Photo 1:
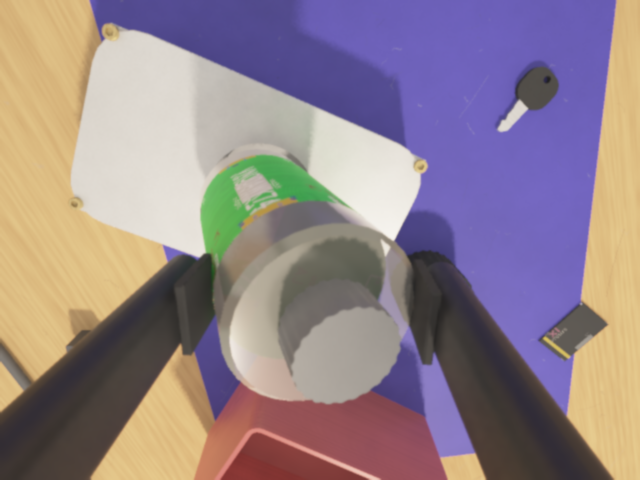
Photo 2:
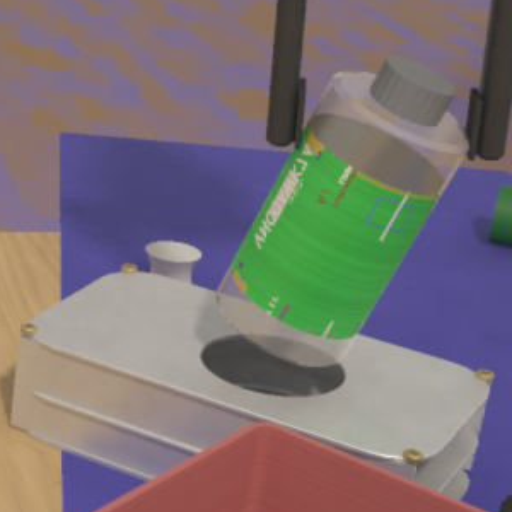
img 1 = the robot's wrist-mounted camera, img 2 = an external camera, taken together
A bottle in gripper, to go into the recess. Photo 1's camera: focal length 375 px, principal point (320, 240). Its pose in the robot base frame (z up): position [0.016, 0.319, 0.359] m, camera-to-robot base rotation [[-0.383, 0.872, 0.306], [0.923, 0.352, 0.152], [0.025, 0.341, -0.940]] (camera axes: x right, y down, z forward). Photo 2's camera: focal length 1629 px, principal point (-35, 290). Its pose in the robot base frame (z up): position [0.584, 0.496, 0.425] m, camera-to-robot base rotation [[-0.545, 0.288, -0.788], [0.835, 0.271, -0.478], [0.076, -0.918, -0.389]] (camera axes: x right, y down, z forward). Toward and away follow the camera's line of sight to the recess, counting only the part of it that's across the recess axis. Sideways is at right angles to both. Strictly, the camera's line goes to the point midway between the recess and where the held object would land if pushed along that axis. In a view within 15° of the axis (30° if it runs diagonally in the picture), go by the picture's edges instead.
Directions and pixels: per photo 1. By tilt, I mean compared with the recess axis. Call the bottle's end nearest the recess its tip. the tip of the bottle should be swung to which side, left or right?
right

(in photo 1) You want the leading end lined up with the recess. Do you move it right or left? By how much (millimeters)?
0 mm
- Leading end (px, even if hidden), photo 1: (256, 204)
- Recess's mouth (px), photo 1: (261, 198)
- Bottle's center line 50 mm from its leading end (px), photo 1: (284, 251)
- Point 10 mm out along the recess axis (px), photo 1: (258, 203)
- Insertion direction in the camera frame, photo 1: [-0.02, -0.34, 0.94]
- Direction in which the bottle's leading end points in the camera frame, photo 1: [-0.33, -0.39, 0.86]
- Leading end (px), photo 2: (278, 326)
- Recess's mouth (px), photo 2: (272, 364)
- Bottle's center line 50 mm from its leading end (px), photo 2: (343, 211)
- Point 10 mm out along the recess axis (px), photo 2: (276, 339)
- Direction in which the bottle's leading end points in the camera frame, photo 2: [-0.36, 0.80, 0.48]
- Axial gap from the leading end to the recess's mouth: 15 mm
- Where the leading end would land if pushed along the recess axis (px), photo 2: (272, 363)
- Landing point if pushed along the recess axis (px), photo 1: (260, 197)

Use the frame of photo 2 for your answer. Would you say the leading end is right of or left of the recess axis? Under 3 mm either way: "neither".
neither
